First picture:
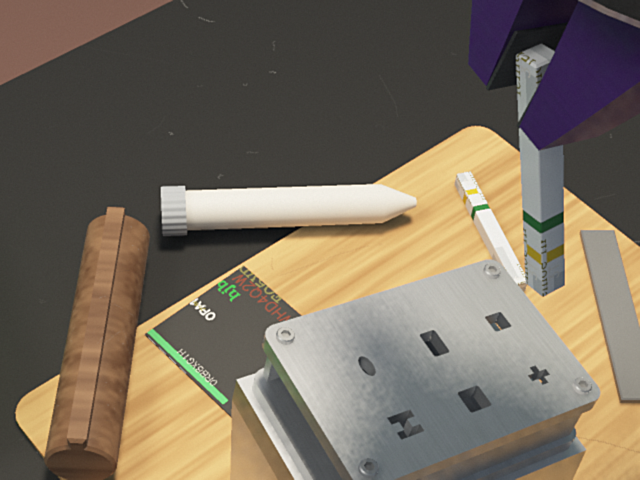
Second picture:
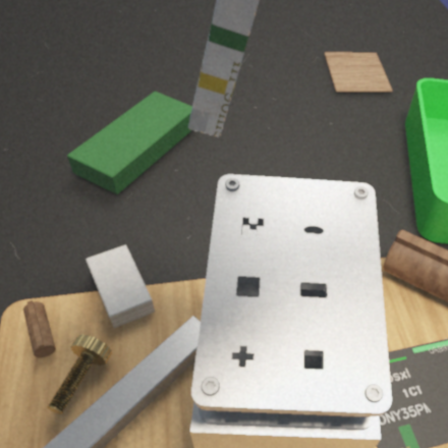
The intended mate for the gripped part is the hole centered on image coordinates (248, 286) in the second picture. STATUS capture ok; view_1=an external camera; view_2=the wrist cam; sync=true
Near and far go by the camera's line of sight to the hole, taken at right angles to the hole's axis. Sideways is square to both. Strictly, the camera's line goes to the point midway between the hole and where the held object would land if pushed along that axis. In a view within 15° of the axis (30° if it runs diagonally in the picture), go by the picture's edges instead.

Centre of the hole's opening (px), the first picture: [474, 398]
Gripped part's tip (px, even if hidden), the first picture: [545, 285]
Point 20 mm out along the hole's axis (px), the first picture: [494, 357]
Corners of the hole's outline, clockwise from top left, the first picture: [456, 392], [477, 384], [492, 405], [471, 413]
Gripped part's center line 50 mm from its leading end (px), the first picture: [540, 116]
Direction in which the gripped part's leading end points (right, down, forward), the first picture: [0.14, 0.77, 0.62]
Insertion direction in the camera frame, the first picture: [-0.19, 0.68, 0.71]
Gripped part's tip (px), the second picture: [205, 125]
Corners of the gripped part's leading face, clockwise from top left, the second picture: [192, 114], [219, 122], [217, 136], [190, 129]
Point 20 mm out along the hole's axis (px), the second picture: [248, 256]
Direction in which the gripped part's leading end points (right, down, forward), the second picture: [-0.34, 0.65, 0.68]
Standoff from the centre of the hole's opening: 65 mm
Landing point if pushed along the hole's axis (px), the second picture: [220, 265]
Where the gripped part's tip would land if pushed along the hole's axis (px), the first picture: [473, 433]
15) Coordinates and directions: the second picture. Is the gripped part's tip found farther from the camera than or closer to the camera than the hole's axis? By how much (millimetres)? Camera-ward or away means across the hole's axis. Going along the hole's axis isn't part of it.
Farther, 9 mm
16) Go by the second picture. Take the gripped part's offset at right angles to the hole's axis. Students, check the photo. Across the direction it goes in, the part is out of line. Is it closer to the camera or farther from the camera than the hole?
Farther
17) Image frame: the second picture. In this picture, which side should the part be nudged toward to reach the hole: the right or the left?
It should be nudged toward the right.
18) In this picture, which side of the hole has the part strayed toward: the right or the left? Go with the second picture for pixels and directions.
It has strayed toward the left.
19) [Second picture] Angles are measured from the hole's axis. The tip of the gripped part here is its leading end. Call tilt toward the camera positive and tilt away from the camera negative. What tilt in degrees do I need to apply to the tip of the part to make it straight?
-11°
